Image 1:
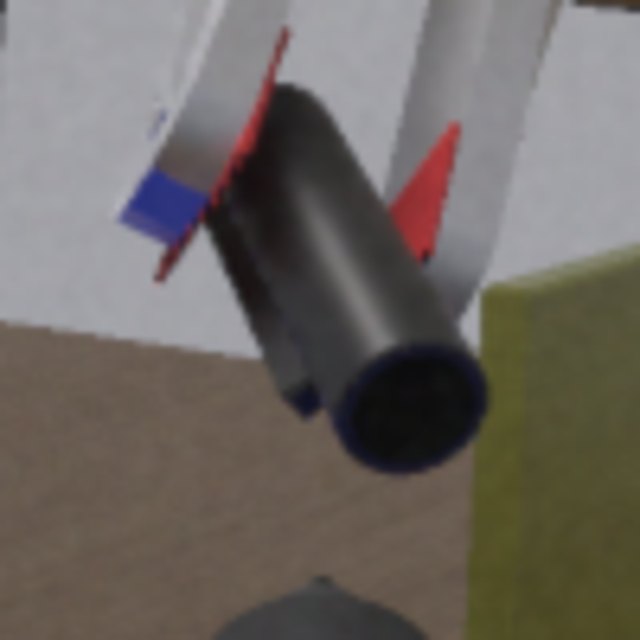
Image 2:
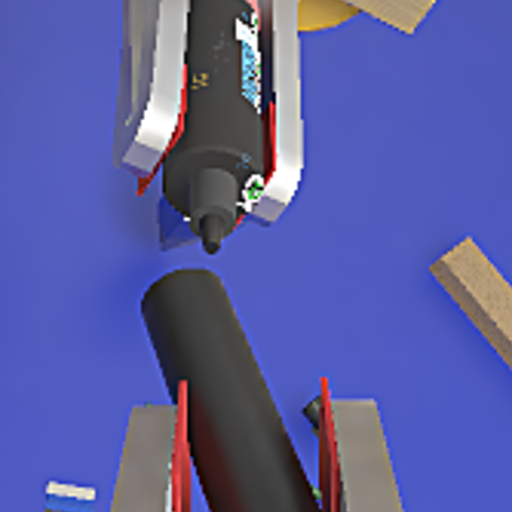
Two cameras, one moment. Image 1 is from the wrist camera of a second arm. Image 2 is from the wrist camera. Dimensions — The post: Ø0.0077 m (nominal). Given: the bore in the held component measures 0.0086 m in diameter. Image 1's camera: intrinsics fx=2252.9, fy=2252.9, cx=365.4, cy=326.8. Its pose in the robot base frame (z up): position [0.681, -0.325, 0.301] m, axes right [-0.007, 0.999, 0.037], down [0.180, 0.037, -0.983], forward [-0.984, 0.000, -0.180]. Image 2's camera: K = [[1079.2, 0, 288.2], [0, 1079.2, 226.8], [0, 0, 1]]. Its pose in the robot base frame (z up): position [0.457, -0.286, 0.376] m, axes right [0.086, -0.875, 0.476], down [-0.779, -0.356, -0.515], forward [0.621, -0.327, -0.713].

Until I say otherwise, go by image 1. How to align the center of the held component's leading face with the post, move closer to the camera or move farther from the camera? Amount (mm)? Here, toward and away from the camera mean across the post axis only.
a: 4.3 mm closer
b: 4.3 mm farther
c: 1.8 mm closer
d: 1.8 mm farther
b

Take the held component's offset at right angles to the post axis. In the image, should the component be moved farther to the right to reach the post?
No

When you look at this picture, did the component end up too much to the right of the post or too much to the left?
right

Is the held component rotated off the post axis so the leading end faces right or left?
Right

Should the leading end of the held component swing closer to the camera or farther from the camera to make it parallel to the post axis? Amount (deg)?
Closer, 10 degrees
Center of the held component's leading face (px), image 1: (414, 410)
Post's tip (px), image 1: (320, 592)
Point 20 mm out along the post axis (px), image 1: (320, 451)
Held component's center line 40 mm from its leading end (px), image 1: (275, 150)
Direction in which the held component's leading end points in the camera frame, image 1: [0.27, 0.50, -0.82]
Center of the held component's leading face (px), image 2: (182, 298)
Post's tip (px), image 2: (211, 248)
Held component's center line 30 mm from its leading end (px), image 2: (256, 489)
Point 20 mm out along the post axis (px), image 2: (209, 354)
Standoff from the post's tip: 16.8 mm
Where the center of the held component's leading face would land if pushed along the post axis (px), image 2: (186, 211)
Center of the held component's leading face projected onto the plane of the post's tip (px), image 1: (424, 525)
